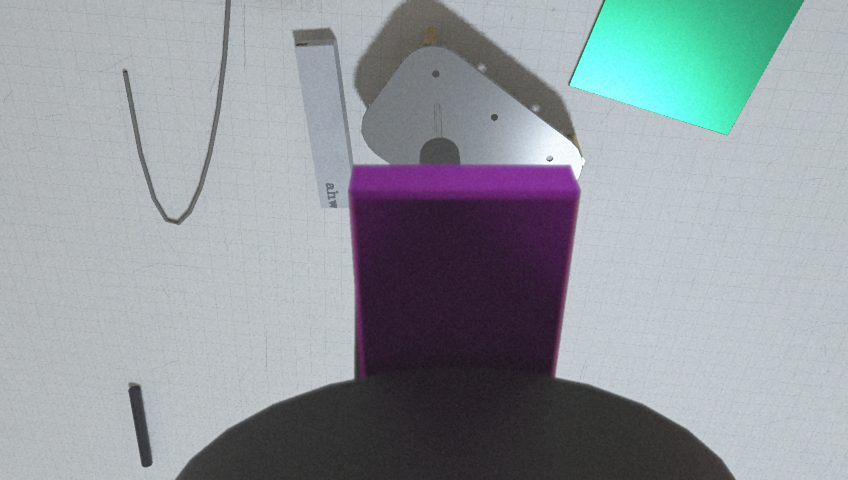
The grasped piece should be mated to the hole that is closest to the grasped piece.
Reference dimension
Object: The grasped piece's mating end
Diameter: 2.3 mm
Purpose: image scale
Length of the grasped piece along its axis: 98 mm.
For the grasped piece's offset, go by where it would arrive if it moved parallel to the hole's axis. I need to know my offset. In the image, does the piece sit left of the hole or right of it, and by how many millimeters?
Right of it, 2 mm
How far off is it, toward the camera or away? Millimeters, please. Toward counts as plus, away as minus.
+5 mm
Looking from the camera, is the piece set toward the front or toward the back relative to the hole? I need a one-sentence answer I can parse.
It is set toward the front.
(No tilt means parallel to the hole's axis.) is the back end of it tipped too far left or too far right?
right
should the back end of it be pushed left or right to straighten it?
left
